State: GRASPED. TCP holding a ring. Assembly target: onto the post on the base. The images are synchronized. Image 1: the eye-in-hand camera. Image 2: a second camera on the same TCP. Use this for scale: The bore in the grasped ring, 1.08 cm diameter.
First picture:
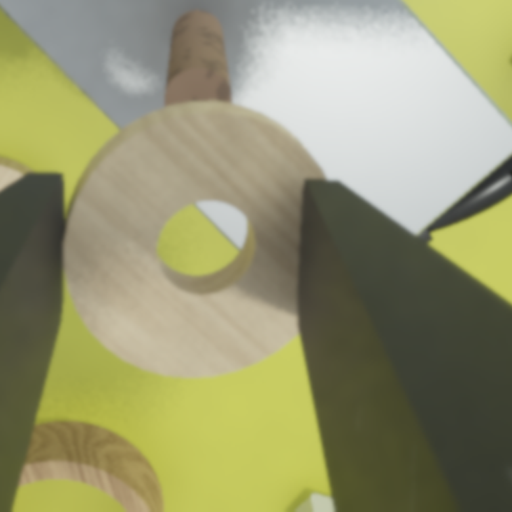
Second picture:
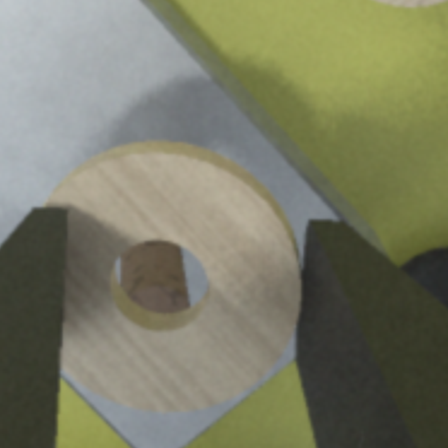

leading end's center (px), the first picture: [200, 230]
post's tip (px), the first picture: [198, 101]
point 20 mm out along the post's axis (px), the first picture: [199, 159]
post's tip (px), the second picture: [157, 317]
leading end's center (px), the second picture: [163, 269]
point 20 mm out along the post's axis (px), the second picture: [165, 401]
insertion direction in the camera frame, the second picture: [0.00, -0.25, 0.97]
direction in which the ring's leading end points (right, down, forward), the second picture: [0.15, -0.25, 0.96]
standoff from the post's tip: 11.6 mm
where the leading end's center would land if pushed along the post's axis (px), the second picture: [158, 229]
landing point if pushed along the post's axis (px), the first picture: [199, 189]

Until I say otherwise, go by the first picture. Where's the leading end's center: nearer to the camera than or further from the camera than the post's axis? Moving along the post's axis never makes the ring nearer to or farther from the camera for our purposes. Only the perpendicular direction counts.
further

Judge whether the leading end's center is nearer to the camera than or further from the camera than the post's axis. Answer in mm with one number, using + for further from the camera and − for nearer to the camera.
11.6

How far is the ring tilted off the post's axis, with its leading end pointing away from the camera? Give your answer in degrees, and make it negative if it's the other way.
0
